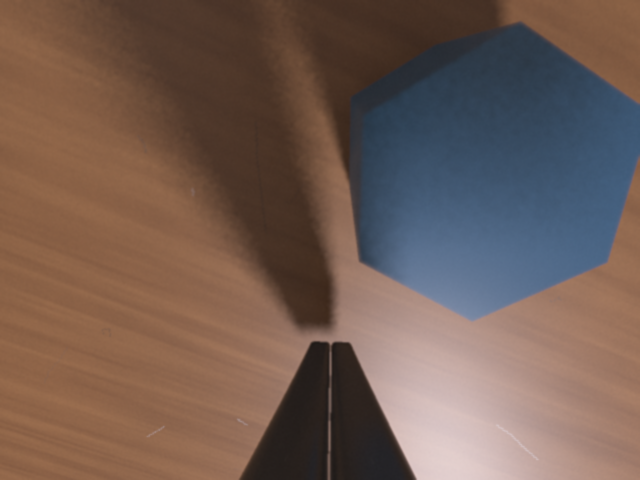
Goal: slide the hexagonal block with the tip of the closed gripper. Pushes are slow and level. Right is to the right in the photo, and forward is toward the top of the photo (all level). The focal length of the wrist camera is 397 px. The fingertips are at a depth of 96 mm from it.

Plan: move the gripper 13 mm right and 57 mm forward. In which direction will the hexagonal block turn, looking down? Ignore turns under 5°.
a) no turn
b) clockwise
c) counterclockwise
b
